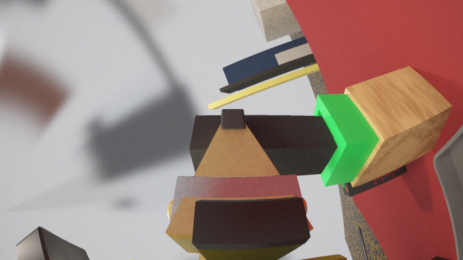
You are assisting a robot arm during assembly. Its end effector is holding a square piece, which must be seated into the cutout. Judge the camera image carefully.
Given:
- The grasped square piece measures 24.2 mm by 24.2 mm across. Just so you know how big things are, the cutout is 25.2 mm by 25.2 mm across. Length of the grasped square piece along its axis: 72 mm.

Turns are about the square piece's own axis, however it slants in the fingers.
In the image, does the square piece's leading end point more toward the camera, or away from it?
away
